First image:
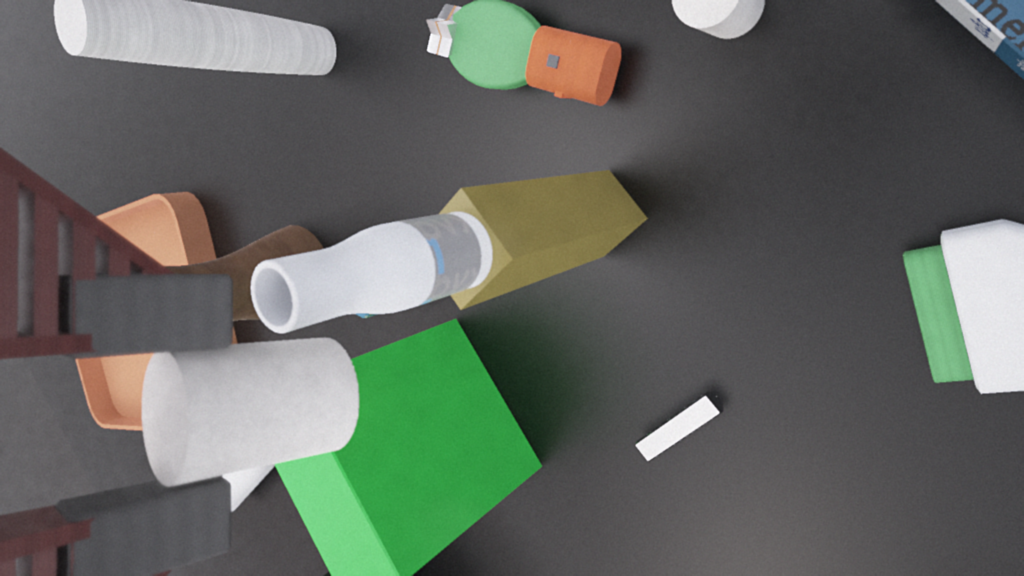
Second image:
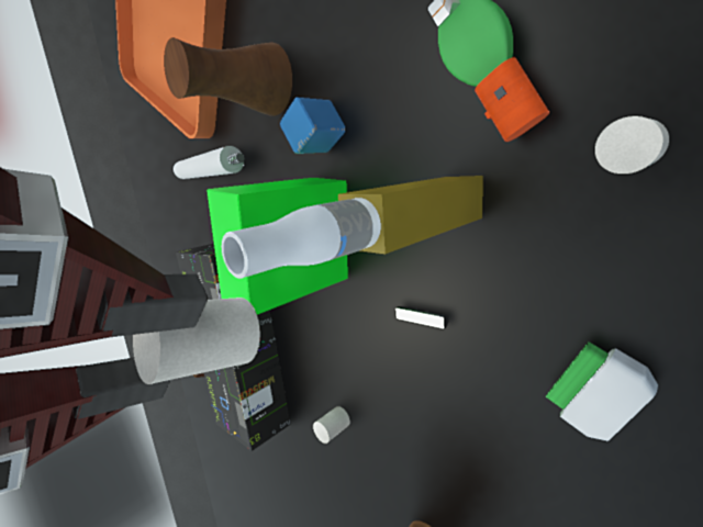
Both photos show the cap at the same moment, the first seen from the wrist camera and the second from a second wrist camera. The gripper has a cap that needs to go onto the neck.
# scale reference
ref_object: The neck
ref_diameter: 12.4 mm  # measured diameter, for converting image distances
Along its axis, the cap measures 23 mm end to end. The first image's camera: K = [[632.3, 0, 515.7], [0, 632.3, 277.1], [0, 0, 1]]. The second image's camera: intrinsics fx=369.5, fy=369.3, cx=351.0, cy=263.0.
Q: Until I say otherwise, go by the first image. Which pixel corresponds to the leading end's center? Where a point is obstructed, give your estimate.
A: (329, 393)
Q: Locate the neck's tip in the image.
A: (273, 297)
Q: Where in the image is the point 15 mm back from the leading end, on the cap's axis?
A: (230, 407)
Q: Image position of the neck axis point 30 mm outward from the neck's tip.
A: (69, 348)
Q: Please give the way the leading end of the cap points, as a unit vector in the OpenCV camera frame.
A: [0.69, 0.00, 0.73]
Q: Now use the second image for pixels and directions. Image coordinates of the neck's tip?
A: (233, 255)
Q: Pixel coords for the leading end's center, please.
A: (242, 330)
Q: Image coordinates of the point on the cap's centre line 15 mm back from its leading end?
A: (184, 338)
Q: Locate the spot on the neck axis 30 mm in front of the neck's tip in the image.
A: (100, 289)
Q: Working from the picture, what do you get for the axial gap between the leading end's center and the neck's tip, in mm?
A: 2.2
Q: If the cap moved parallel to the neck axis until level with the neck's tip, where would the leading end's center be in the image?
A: (249, 327)
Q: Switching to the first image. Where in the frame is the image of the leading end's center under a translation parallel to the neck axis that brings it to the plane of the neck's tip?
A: (340, 388)
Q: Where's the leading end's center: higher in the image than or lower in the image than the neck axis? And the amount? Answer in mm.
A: 17.4 mm lower
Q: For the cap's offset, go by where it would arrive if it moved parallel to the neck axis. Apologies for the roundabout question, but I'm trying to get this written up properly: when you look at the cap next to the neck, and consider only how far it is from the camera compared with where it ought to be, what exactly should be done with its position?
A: Move it farther from the camera
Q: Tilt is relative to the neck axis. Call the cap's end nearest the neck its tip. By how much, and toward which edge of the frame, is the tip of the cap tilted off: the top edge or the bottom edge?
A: 13.1° toward the bottom edge
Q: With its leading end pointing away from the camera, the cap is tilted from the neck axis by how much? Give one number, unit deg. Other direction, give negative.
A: -6.1
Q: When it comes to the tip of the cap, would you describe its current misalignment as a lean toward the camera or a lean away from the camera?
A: Toward
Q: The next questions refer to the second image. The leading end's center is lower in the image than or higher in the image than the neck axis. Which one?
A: Lower
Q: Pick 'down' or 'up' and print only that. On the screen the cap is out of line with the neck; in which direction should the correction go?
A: up
